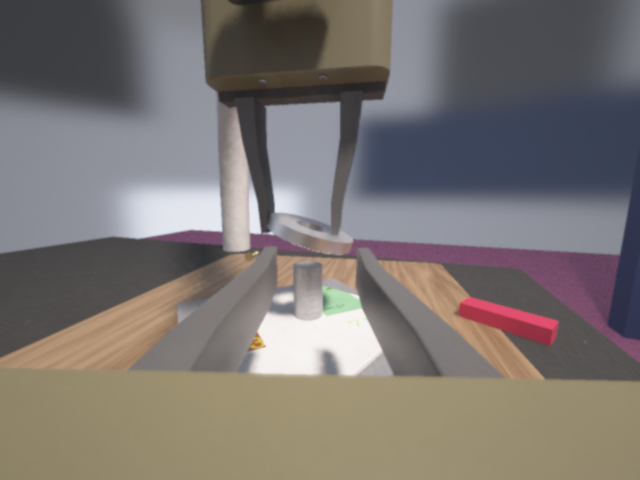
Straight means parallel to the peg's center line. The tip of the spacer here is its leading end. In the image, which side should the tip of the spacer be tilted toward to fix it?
Right
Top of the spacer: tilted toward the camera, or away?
Toward
